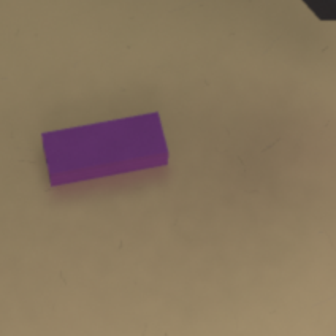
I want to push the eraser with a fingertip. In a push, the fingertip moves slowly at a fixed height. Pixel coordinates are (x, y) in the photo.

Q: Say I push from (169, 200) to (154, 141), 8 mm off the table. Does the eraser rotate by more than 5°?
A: Yes.

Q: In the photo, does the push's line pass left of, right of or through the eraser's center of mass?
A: Right of it

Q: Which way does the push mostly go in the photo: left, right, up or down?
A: up
